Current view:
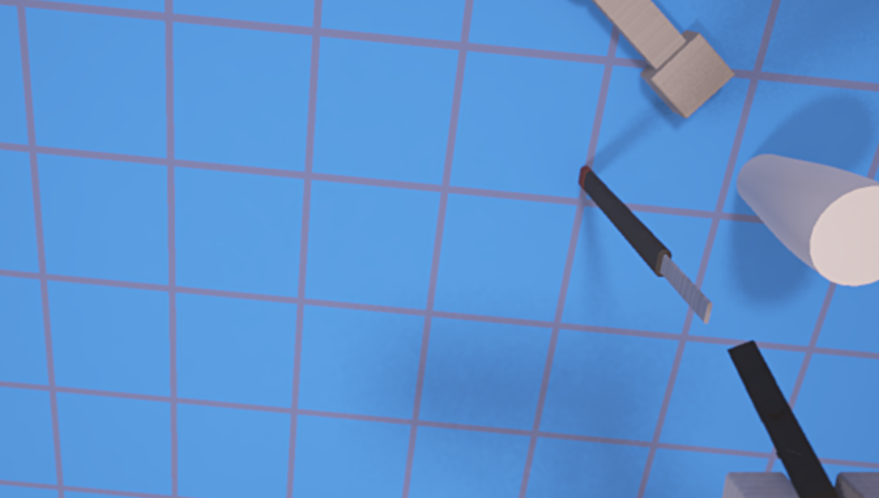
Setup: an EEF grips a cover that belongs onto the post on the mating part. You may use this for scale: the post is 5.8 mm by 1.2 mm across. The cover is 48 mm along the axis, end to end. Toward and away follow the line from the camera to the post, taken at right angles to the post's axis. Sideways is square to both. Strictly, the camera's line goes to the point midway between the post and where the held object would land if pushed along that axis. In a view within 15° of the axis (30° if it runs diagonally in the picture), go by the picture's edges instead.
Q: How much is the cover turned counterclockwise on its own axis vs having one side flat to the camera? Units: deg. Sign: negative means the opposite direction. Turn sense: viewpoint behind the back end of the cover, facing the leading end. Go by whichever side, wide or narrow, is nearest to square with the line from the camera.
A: -2
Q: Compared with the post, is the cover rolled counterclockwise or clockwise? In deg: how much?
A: counterclockwise, 34 degrees
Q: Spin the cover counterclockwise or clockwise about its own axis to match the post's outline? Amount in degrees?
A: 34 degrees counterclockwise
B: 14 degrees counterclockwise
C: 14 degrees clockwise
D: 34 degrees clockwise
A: D
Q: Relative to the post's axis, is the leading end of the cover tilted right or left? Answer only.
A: right
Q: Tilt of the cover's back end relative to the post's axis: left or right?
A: left
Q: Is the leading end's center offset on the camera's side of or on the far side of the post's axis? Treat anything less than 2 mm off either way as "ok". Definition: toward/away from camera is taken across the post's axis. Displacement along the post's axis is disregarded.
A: far side
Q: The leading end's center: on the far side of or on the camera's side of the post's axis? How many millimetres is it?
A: far side, 6.2 mm
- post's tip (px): (708, 313)
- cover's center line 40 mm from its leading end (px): (812, 486)
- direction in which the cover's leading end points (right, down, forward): [0.14, -0.47, 0.87]
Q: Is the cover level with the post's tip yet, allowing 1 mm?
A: no
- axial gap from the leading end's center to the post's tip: 15.6 mm
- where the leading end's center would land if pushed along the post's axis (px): (720, 331)
